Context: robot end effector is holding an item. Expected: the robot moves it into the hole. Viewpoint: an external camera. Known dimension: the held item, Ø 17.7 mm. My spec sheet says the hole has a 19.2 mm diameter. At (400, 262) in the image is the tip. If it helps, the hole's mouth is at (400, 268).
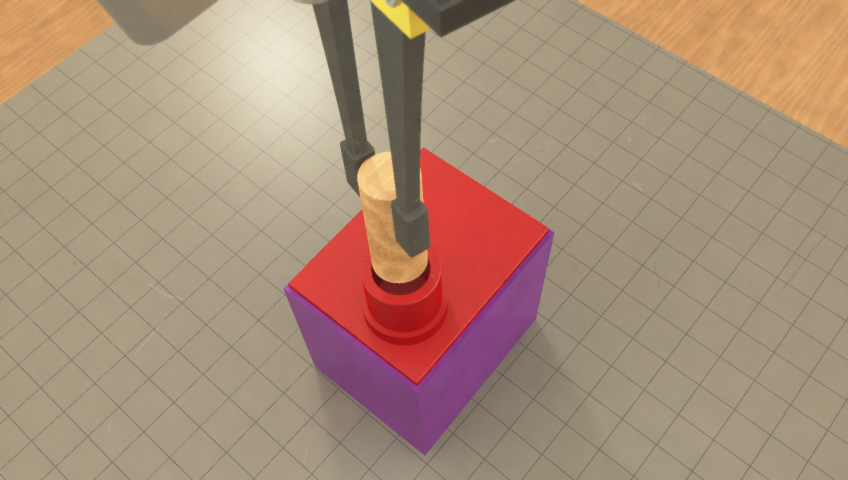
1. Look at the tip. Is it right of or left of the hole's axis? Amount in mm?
0 mm

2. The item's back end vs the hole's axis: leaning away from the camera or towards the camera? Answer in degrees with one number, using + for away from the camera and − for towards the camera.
6

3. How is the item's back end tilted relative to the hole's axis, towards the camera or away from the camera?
Away
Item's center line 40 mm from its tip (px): (390, 181)
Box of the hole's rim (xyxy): [371, 242, 430, 295]
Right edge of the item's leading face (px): (422, 260)
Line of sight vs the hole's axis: 28°
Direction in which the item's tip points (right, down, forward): [0.05, 0.58, 0.81]
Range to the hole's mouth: 26.1 cm
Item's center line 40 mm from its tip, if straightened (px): (391, 193)
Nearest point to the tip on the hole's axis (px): (400, 262)
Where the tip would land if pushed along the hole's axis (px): (400, 268)
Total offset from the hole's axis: 0 mm
